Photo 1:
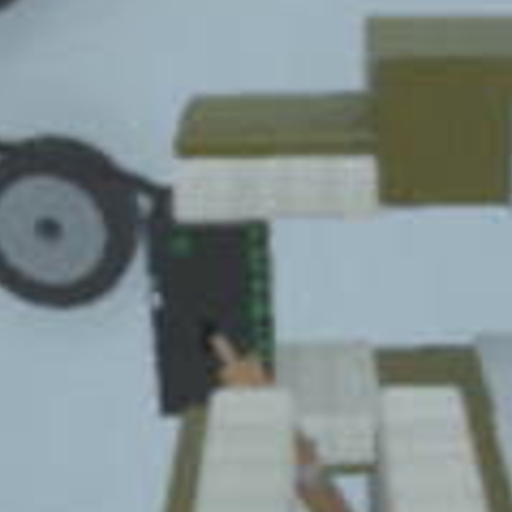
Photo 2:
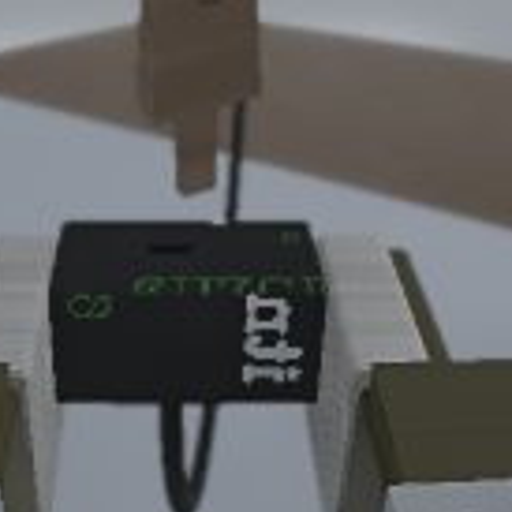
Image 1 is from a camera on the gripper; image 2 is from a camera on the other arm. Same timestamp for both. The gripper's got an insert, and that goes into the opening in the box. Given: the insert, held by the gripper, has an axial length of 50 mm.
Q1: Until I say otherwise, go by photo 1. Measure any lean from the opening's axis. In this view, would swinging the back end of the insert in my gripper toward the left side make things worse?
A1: No
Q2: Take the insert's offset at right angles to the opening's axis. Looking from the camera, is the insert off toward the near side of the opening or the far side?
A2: Near side
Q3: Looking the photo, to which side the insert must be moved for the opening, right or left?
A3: Left
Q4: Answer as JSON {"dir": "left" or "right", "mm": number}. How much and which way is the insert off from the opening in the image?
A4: {"dir": "right", "mm": 2.2}
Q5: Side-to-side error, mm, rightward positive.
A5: 2.2 mm
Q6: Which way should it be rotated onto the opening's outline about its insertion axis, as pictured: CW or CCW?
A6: CW
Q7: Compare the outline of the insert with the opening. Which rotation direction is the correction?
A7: Clockwise
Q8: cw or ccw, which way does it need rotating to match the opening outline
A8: cw
